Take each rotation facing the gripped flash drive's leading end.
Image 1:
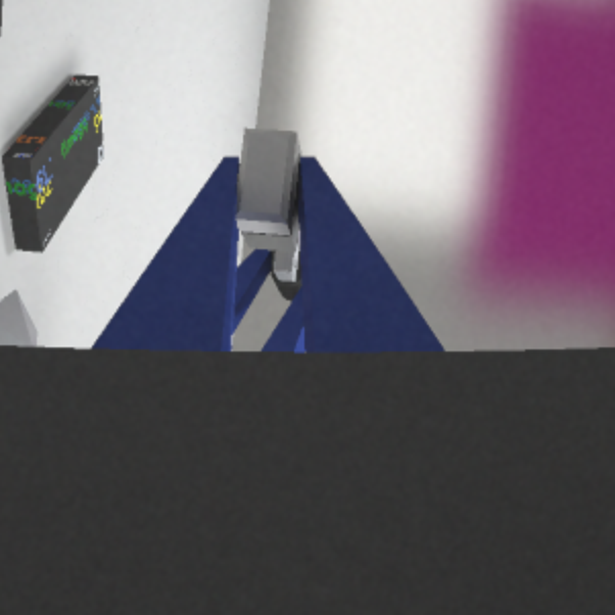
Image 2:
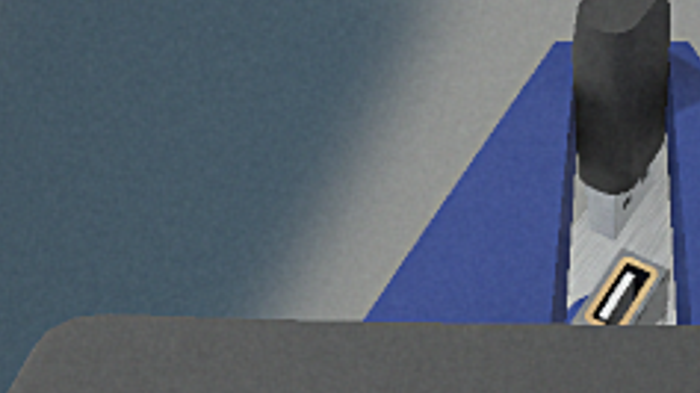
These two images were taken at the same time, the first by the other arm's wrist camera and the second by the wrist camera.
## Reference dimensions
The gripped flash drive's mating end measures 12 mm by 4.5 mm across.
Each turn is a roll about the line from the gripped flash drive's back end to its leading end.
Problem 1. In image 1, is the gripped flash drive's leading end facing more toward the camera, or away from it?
toward
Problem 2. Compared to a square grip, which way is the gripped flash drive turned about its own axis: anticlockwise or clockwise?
anticlockwise
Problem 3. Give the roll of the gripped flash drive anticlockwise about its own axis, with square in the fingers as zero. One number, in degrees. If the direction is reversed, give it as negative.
29
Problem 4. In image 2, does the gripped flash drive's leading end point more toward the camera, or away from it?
away
